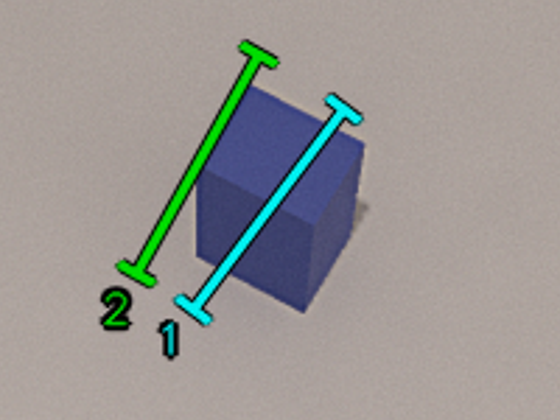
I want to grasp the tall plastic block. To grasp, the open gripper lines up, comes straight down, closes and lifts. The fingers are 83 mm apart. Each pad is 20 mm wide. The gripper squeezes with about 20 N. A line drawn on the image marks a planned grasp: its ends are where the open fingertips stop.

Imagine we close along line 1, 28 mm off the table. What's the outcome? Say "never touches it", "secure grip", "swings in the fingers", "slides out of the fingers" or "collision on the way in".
secure grip
